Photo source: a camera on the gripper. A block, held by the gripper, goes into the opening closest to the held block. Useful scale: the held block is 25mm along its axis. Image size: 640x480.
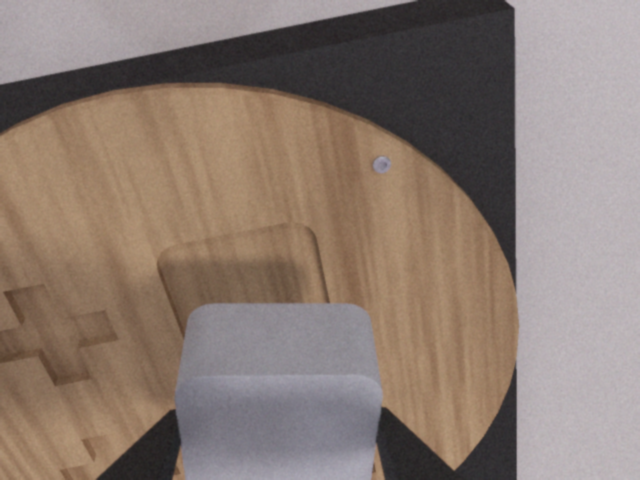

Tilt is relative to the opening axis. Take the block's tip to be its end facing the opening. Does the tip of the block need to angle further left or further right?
Further left

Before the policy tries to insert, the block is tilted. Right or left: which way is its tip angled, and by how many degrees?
Right, 3 degrees

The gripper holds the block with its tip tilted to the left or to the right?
The tip is tilted to the right.

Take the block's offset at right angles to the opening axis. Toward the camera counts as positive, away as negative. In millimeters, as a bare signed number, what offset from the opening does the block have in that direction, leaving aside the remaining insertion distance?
-1.5

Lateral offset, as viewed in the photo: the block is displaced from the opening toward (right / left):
Right

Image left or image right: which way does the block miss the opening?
Image right

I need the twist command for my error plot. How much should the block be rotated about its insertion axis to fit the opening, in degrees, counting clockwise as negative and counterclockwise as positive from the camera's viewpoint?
12°

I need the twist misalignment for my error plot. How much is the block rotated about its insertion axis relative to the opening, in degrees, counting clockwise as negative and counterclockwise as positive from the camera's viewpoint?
-12°

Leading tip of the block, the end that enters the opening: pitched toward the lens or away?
Toward the lens

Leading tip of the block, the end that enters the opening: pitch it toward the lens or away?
Away
